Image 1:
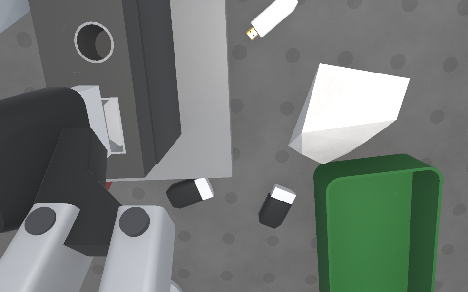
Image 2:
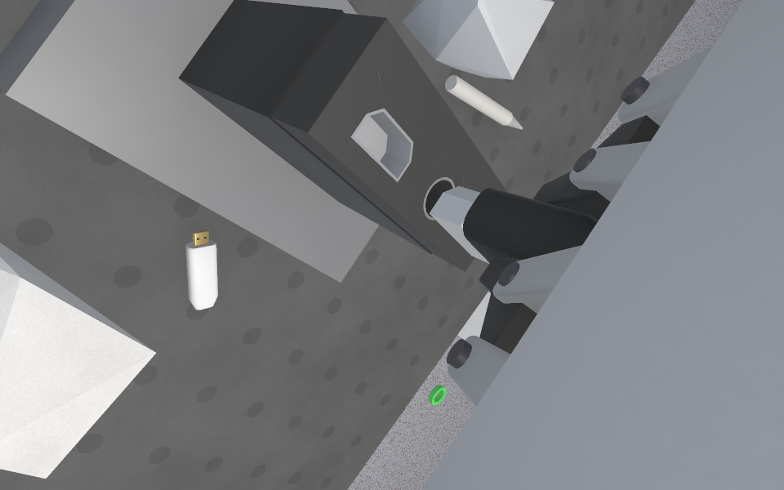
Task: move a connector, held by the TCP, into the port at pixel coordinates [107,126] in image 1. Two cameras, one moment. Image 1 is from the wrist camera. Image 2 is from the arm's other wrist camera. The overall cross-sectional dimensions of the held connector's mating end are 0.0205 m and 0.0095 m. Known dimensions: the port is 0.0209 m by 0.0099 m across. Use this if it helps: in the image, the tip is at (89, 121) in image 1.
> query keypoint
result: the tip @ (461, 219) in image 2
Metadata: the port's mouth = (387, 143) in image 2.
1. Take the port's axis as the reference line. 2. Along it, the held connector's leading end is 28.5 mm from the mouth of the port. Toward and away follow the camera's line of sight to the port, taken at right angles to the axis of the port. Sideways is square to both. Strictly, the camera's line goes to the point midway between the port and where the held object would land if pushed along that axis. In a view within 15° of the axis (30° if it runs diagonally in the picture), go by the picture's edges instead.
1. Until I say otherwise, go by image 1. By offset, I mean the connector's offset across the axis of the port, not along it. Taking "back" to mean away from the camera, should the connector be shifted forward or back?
back
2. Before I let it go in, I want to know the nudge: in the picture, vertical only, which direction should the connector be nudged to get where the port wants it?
Down
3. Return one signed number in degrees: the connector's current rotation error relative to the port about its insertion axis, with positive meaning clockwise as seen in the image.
2
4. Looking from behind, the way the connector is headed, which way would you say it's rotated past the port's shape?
Clockwise.
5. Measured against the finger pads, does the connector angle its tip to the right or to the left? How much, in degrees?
Right, 2 degrees
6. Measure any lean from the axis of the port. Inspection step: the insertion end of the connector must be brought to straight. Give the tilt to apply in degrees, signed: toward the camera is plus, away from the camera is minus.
-4°
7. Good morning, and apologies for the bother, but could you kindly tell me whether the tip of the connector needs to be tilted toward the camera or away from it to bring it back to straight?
Away
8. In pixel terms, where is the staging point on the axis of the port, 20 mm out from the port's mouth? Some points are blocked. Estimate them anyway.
(80, 139)
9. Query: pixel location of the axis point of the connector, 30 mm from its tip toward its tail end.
(8, 167)
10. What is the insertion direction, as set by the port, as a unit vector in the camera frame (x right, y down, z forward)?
[0.00, -0.27, 0.96]
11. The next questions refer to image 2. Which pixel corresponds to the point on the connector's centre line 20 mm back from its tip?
(532, 245)
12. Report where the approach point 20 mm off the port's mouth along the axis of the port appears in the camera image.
(441, 164)
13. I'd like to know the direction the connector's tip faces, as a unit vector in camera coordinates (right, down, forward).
[-0.61, -0.31, 0.73]
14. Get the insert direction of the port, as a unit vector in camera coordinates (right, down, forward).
[-0.65, -0.39, 0.65]
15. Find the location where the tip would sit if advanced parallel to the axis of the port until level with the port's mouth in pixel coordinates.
(384, 182)
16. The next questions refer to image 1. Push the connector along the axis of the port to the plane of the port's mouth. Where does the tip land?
(126, 107)
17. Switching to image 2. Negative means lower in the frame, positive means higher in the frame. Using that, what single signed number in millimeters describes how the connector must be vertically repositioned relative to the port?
+10 mm
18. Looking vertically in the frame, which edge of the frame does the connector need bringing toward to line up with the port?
The top edge
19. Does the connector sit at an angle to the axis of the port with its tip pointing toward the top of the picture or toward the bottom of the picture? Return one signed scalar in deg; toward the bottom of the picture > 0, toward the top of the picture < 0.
4
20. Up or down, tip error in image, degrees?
Down 4°
